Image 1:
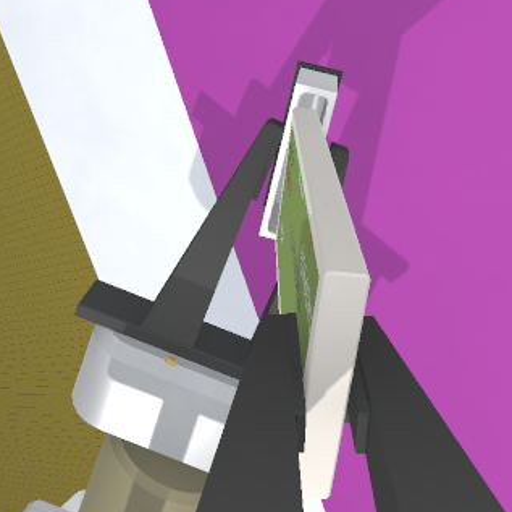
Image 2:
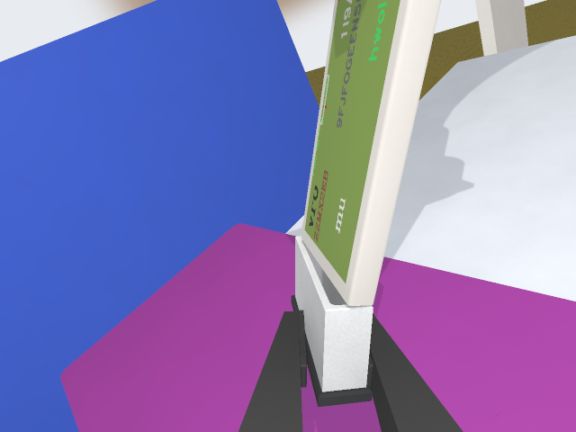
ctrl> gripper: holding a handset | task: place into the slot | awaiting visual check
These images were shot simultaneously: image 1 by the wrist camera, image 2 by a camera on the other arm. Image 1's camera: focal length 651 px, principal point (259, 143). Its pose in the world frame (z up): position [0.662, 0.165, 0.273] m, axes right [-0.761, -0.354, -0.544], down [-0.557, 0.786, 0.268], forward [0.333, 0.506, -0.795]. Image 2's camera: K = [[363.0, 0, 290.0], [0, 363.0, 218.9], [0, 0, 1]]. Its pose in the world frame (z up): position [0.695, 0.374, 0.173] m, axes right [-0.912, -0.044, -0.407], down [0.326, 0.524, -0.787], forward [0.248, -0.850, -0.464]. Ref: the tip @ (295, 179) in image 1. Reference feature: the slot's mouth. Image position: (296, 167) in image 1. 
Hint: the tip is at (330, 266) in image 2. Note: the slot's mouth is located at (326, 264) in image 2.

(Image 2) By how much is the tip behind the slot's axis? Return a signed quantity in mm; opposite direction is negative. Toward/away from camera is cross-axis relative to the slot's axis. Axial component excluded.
-3.4
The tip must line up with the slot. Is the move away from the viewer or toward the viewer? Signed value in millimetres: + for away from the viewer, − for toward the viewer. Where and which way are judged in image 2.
3.4
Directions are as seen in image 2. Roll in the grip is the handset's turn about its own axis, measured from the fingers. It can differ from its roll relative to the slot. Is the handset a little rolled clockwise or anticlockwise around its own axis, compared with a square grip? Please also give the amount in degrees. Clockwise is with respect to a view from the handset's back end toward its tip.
5 degrees clockwise
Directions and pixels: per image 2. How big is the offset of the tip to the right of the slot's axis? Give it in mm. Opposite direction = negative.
1.4
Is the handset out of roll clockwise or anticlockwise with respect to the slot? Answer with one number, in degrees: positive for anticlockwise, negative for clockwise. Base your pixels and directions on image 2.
6
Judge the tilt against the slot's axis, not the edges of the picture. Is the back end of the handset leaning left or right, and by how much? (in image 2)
Right, 7°
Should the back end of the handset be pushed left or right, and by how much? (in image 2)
Left, 7°
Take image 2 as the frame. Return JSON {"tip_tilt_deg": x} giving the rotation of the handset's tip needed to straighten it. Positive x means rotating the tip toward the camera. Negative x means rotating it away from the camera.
{"tip_tilt_deg": -2}
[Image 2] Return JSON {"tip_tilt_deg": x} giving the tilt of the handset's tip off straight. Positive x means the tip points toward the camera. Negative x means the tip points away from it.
{"tip_tilt_deg": 2}
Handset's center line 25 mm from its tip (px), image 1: (300, 210)
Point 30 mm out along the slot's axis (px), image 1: (290, 201)
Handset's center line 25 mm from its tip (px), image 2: (343, 194)
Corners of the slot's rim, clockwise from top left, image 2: (301, 237), (323, 236), (362, 302), (331, 305)
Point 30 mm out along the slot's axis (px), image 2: (329, 178)
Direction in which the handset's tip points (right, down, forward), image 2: [-0.12, 0.94, 0.32]
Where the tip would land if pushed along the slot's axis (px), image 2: (330, 269)
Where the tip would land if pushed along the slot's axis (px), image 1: (295, 178)
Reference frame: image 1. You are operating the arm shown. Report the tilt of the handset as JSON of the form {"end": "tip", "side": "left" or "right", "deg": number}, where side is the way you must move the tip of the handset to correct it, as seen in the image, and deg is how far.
{"end": "tip", "side": "right", "deg": 7}
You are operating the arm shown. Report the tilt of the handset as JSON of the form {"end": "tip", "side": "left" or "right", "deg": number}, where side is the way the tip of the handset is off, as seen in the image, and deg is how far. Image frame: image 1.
{"end": "tip", "side": "left", "deg": 7}
